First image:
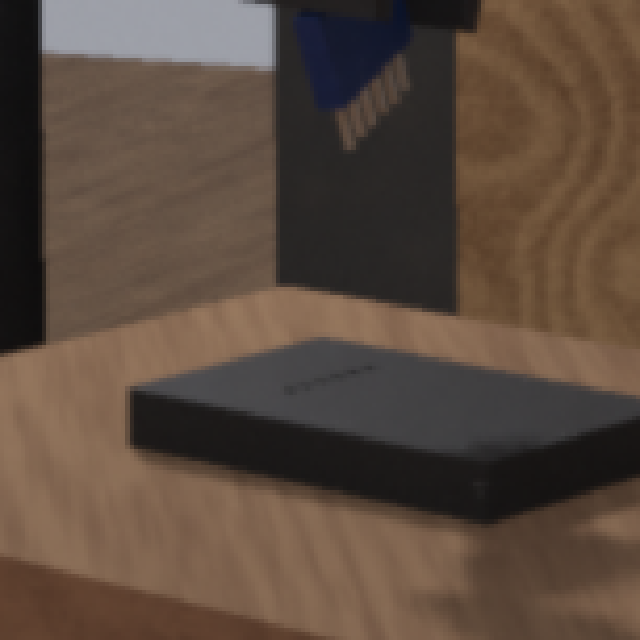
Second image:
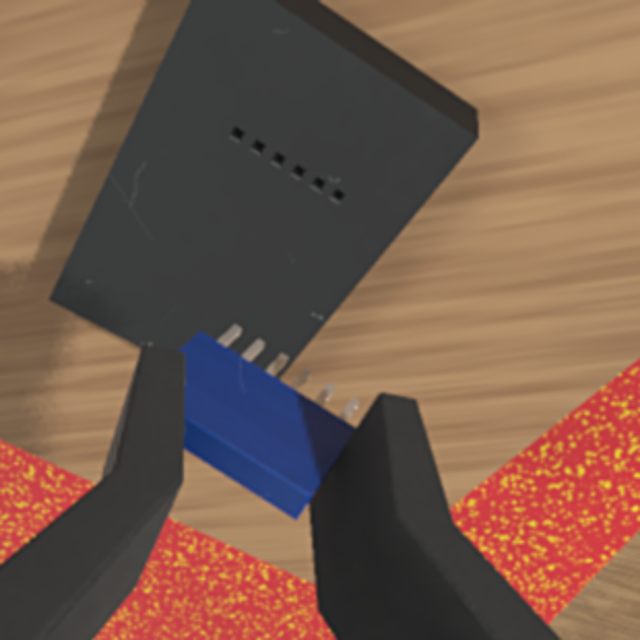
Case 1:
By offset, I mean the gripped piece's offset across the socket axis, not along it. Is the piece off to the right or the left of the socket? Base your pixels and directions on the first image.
It's off to the right.

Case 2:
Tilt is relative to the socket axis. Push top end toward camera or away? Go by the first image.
away

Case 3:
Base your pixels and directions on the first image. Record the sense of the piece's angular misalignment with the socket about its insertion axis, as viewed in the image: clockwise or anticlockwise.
anticlockwise

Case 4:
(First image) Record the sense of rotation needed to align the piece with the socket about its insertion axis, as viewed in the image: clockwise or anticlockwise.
clockwise

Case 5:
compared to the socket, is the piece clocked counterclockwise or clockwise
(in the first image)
counterclockwise

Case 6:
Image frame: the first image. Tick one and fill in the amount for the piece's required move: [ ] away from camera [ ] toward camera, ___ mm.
Toward camera, 4.5 mm

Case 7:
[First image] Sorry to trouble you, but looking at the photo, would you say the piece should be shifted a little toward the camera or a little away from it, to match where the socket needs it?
toward

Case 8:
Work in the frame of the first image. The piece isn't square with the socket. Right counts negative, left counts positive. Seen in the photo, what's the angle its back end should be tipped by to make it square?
-14°

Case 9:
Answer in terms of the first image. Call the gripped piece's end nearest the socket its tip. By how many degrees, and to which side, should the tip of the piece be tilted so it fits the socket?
14° to the left
